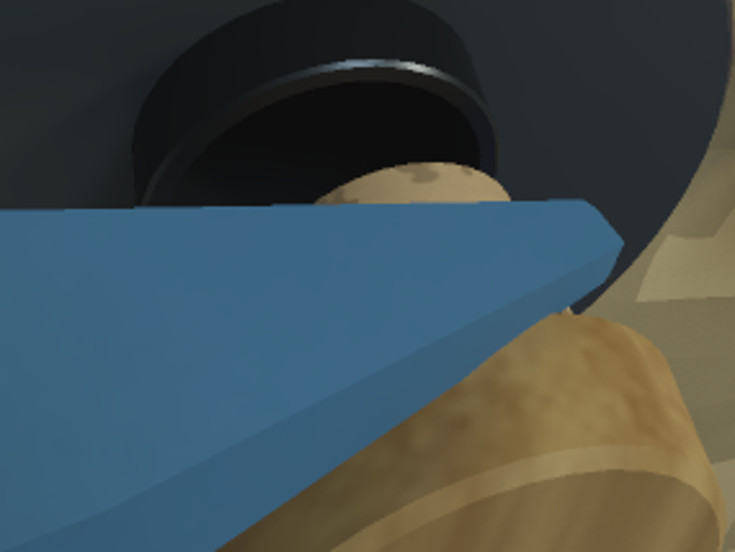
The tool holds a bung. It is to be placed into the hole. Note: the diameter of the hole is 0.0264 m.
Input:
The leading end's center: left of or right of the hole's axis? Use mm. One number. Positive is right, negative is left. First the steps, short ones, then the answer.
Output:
Leading end at (394, 256), hole at (331, 198)
Gap along the axis ≈ 5.6 mm
Pushed straight in, it lands at (381, 208)
Its miss has a component of 46.6 px right
Scale that way ≈ 12.15 px/mm
Offset = 46.6 / 12.15 = 3.8 mm
Answer: +3.8
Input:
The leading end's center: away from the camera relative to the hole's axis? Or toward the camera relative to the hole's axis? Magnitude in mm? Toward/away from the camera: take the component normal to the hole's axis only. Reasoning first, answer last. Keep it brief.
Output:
Leading end at (394, 256), hole at (331, 198)
Gap along the axis ≈ 5.6 mm
Pushed straight in, it lands at (381, 208)
Its miss has a component of 26.4 px away from the camera
Scale that way ≈ 7.64 px/mm
Offset = 26.4 / 7.64 = 3.5 mm
Answer: away, 3.5 mm
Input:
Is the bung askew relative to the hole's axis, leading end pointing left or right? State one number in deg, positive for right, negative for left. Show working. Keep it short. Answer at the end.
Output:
Leading end at (394, 256)
20 mm back along its center line: (443, 463)
If it were straight, that would be at (448, 462)
The difference has a component of 5.4 px left
At about 14.54 px/mm, that's 5.4 / 14.54 = 0.4 mm
Its tail end leans asin(0.4 / 20) = 1° that way, so its leading end points right
Answer: +1
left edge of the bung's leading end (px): (264, 301)
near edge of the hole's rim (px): (303, 91)
